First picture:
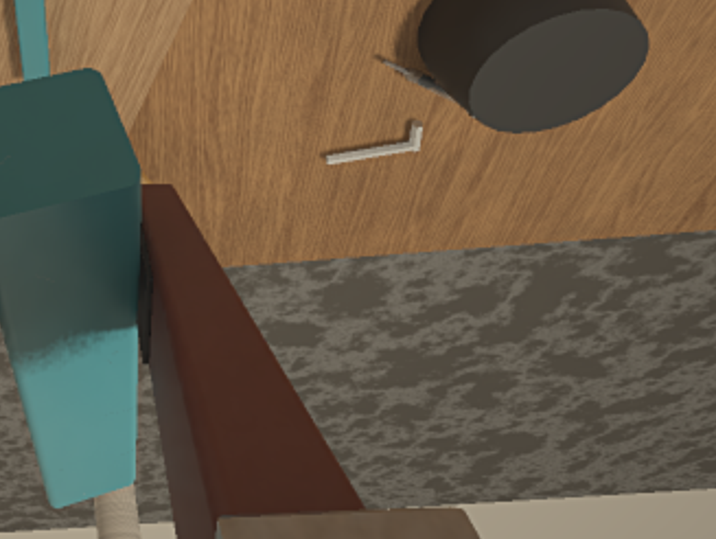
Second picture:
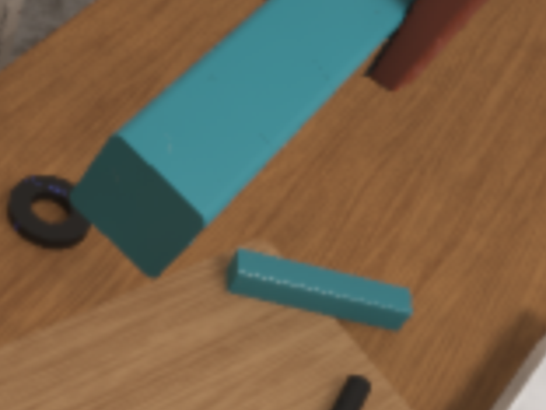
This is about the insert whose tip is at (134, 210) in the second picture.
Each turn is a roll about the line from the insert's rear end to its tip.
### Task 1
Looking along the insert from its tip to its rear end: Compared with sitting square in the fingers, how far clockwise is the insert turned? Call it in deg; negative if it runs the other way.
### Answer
+12
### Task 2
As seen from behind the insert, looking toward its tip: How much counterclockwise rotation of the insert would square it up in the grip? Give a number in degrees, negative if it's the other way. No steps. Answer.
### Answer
-12
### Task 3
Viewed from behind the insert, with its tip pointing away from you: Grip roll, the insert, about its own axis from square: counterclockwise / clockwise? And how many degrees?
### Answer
12 degrees counterclockwise
